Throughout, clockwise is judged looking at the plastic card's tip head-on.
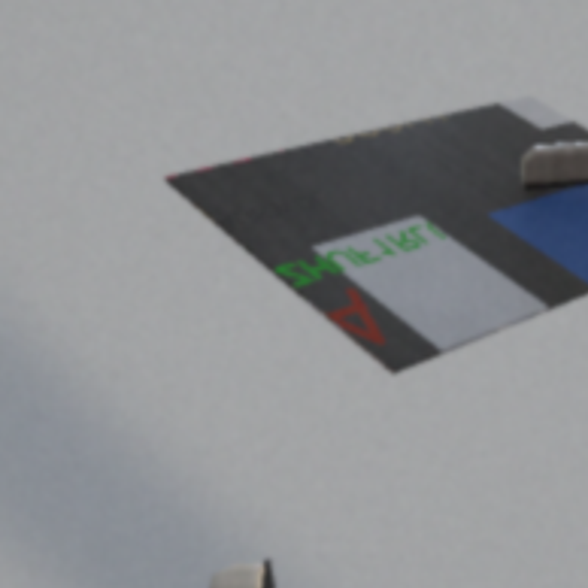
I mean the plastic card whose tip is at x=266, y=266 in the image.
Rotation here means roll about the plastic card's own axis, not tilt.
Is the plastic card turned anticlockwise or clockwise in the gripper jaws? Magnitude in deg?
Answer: Clockwise, 15.0 degrees
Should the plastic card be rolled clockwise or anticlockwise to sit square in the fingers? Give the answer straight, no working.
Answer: Anticlockwise
